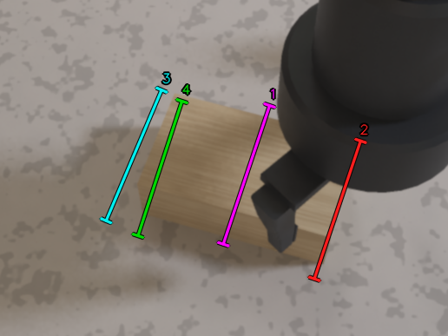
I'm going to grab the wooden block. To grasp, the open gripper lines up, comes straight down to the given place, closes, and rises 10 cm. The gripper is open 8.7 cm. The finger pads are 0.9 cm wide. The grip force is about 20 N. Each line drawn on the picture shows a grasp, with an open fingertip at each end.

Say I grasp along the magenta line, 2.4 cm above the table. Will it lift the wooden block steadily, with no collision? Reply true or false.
true
